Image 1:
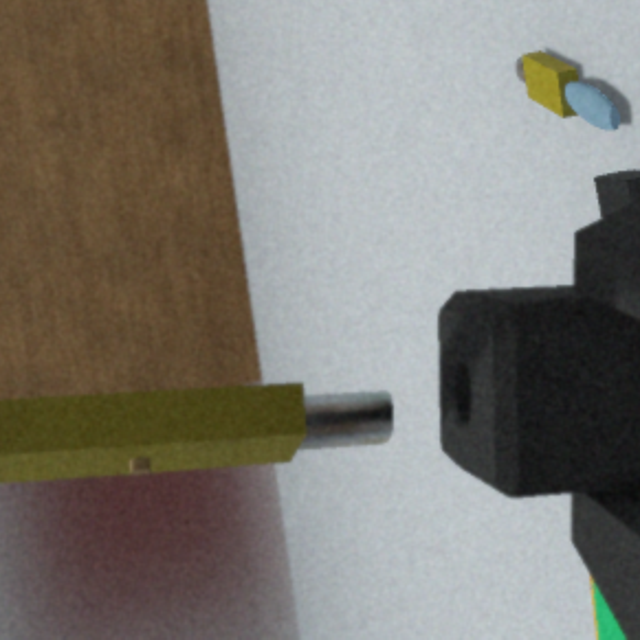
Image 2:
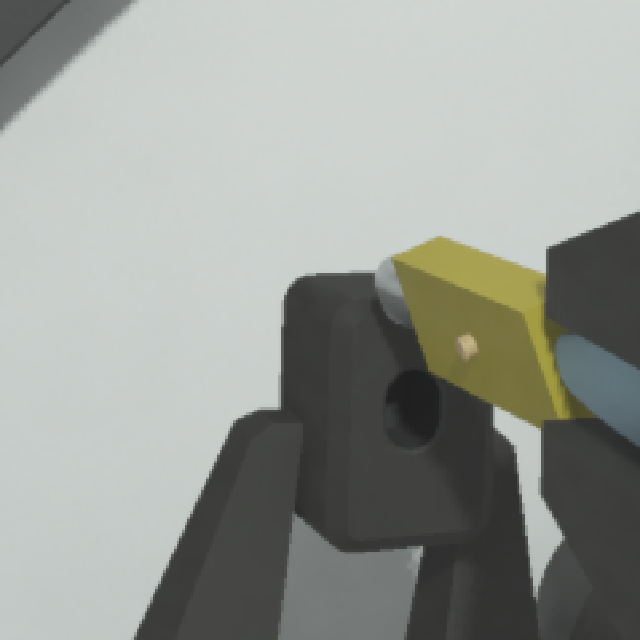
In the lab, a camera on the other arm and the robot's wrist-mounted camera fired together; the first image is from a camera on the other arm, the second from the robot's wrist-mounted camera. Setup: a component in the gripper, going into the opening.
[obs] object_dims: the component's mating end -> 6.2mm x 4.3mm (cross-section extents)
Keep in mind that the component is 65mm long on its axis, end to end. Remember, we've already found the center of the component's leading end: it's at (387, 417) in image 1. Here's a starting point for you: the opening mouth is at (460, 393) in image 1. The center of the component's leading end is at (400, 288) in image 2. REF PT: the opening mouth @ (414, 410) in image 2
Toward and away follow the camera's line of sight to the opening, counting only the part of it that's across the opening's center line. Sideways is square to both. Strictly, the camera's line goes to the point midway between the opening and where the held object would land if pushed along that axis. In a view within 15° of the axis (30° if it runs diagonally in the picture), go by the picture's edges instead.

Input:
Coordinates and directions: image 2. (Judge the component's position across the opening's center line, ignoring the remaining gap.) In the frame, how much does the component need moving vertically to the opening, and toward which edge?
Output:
8.7 mm, toward the bottom edge

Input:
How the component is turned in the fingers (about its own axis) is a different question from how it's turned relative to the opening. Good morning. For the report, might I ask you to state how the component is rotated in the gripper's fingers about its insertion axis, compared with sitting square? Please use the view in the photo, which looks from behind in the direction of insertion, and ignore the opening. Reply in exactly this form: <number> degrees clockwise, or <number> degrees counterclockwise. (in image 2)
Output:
21 degrees counterclockwise

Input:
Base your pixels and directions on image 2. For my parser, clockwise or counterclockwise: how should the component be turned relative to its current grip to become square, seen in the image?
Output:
clockwise

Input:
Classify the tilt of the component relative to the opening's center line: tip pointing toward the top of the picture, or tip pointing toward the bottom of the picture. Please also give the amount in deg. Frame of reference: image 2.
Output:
0 degrees

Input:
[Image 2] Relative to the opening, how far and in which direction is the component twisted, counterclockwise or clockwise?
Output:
It's twisted 21° counterclockwise.

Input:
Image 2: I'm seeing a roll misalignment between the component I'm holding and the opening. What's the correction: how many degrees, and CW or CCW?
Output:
21° CW

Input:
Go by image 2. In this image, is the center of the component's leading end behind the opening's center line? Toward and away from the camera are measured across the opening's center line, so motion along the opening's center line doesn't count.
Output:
No

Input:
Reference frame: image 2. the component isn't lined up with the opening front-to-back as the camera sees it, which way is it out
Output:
forward, toward the camera

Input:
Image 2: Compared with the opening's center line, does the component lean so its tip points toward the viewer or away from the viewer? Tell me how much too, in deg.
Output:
0 degrees
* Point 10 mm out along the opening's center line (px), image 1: (344, 401)
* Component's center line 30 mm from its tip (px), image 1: (39, 439)
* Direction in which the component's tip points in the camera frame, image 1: [0.95, 0.02, 0.32]
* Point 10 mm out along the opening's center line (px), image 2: (455, 435)
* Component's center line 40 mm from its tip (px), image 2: (600, 377)
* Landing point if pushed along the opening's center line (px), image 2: (384, 280)
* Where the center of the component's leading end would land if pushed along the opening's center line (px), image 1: (431, 414)

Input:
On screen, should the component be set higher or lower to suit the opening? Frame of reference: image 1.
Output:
higher

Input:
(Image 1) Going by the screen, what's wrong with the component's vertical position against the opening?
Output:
It's low
